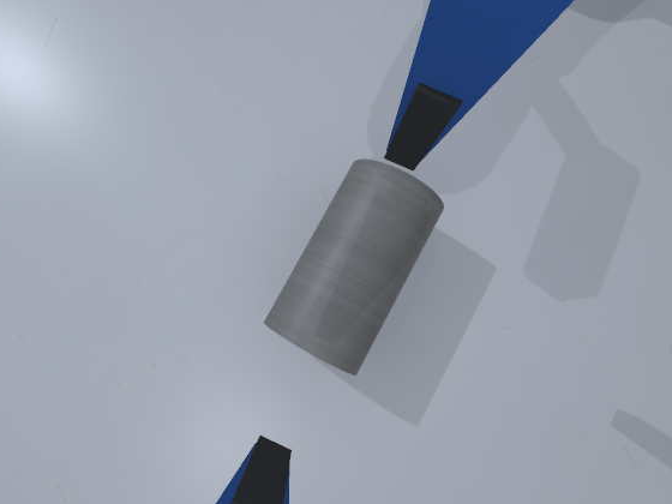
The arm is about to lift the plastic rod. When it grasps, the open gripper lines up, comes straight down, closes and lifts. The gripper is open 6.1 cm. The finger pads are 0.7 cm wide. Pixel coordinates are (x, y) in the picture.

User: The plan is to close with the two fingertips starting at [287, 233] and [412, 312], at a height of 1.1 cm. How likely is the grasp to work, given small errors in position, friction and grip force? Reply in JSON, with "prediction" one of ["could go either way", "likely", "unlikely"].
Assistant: {"prediction": "likely"}
